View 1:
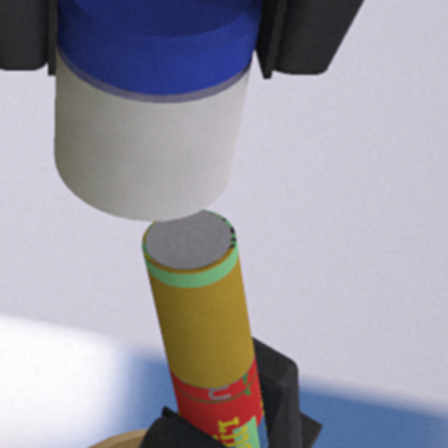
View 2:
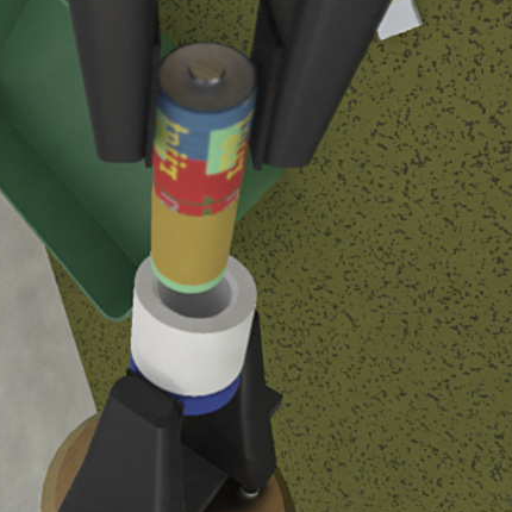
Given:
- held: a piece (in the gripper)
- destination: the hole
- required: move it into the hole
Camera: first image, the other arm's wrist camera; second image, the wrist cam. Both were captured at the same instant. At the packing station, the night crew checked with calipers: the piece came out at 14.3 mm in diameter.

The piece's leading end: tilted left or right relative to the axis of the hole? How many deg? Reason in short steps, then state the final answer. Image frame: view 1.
Leading end at (187, 238)
30 mm back along its center line: (212, 370)
If it were straight, that would be at (169, 355)
The difference has a component of 44.1 px right
At about 6.07 px/mm, that's 44.1 / 6.07 = 7.3 mm
Its rear end leans asin(7.3 / 30) = 14° that way, so its leading end points left
Answer: 14° left

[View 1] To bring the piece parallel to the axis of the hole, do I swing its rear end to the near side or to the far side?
far side

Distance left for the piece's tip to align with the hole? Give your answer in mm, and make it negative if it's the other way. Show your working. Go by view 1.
Leading end at (187, 238), hole at (141, 156)
Gap along the axis ≈ 15.0 mm
Pushed straight in, it lands at (199, 166)
Its miss has a component of 58.0 px right
Scale that way ≈ 7.16 px/mm
Offset = 58.0 / 7.16 = 8.1 mm
Answer: 8.1
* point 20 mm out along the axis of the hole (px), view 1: (132, 248)
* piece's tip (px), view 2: (188, 260)
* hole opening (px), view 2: (195, 286)
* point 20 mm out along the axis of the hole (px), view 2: (204, 215)
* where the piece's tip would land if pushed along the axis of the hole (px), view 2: (182, 313)

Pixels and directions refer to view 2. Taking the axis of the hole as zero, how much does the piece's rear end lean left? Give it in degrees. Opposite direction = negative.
1
